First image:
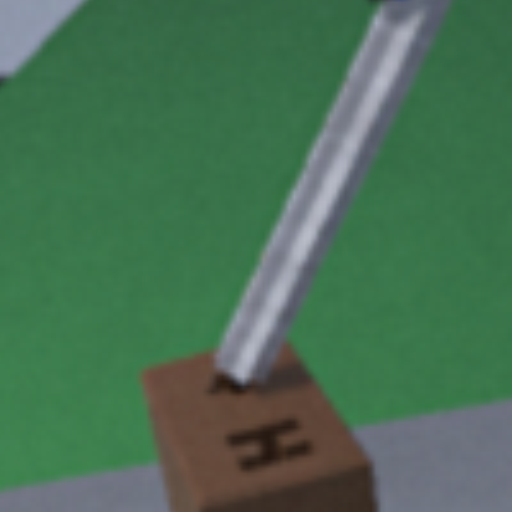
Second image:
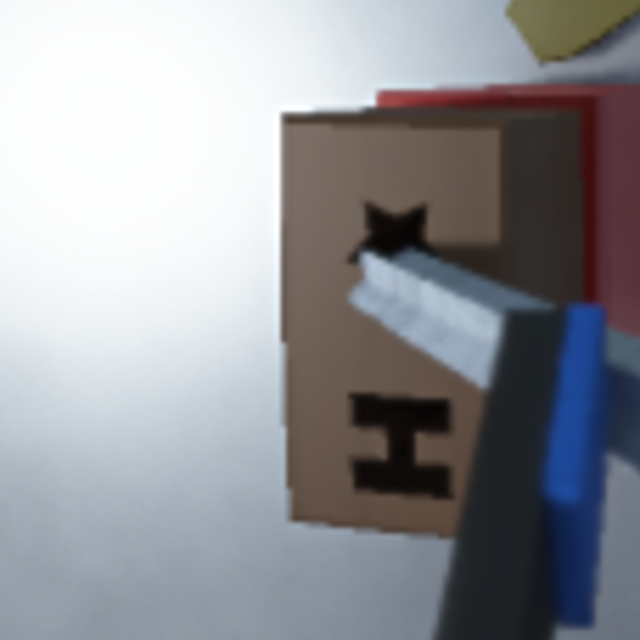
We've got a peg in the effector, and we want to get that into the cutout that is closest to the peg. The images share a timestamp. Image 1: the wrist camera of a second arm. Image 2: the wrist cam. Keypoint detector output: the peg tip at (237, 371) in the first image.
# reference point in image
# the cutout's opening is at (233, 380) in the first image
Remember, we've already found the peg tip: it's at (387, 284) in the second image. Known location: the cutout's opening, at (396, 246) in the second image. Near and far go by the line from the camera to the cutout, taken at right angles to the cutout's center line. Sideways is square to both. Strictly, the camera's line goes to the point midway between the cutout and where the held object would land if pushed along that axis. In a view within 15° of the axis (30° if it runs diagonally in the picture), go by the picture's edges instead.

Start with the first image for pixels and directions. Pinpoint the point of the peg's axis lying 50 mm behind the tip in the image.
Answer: (379, 75)
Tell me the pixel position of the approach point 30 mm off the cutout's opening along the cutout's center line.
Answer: (204, 214)
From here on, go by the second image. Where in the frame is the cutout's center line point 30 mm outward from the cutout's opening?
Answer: (288, 284)
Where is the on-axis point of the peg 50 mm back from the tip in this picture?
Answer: (571, 377)
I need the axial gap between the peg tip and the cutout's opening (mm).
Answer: 3.7 mm
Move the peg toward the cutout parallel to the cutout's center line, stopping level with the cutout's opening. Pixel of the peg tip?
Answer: (398, 280)
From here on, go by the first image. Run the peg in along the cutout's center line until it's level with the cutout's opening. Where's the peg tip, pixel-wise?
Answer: (240, 390)
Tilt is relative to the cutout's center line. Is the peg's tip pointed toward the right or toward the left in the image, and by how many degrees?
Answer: Toward the left, 34°
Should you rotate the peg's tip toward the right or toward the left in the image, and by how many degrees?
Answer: Toward the right, 34°
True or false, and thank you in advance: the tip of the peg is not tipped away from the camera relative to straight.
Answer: True
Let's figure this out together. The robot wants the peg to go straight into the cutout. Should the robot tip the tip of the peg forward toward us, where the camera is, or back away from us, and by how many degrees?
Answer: Back away from us, 7 degrees.
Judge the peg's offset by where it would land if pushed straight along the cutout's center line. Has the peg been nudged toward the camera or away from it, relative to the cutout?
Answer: Toward it
